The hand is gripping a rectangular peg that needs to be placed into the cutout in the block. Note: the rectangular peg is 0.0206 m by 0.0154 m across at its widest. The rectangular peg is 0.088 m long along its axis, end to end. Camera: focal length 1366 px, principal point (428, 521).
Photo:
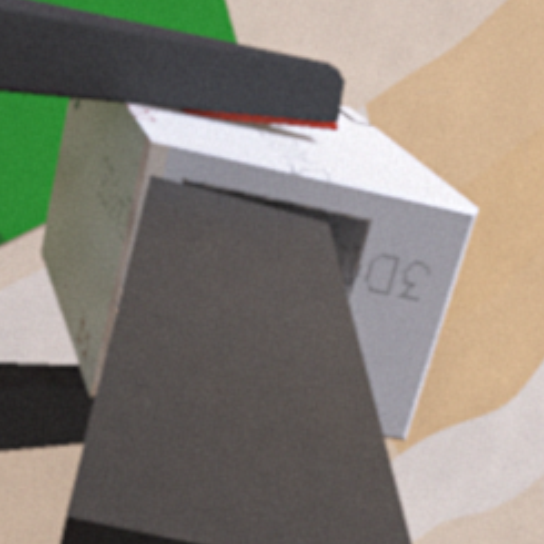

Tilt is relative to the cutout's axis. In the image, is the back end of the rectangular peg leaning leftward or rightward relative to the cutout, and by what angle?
Leftward, 12°

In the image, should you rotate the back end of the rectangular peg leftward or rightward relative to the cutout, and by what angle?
Rightward, 12°

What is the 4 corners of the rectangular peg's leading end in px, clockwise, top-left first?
(150, 174), (328, 223), (294, 346), (121, 303)

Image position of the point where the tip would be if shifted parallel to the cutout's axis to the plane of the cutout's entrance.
(214, 247)

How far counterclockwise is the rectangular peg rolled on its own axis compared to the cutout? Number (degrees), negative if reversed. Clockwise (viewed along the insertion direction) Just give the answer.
0

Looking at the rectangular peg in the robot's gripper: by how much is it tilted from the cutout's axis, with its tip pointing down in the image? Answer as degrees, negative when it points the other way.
4

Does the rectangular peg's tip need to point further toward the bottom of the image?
No

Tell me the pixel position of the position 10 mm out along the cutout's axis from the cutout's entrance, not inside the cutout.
(281, 302)

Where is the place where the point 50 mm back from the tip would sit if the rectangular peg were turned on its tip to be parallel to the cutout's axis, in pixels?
(352, 451)

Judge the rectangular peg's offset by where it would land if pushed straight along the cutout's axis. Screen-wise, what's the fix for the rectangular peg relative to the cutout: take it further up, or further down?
Take it further down on the screen.

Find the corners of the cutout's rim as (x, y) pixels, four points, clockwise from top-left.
(183, 181), (369, 221), (330, 358), (149, 328)

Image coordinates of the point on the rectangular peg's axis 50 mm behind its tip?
(222, 426)

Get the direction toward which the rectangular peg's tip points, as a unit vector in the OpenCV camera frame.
[-0.13, -0.44, 0.89]

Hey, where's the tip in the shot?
(224, 263)

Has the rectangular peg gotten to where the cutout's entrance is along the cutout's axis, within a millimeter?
No
